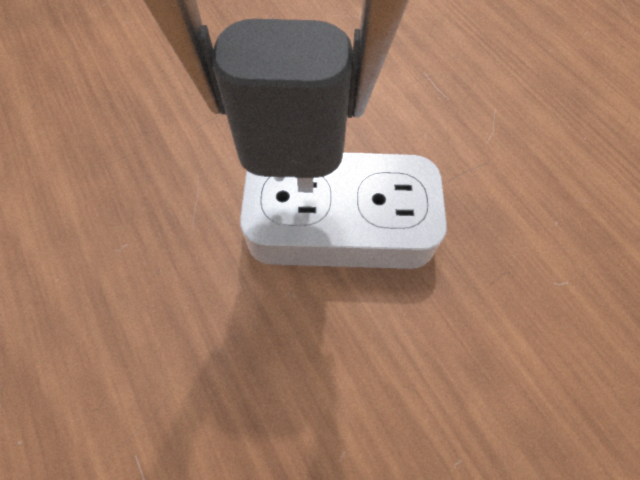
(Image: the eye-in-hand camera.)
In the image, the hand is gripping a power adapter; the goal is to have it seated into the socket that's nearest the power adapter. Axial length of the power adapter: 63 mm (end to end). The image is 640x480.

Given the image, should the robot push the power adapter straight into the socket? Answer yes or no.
Yes. It's lined up and straight, so guide it straight in.
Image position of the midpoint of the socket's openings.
(296, 196)
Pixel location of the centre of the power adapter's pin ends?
(293, 177)
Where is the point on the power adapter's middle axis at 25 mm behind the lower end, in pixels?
(290, 138)
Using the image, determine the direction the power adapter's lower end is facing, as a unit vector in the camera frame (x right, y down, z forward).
[-0.01, 0.43, 0.90]
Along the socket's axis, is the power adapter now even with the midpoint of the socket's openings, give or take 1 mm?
no
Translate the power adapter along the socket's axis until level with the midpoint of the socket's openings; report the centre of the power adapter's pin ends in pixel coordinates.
(295, 196)
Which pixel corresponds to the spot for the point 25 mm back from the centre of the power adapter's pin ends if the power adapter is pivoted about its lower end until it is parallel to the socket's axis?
(290, 138)
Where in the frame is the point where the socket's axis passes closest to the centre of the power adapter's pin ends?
(294, 178)
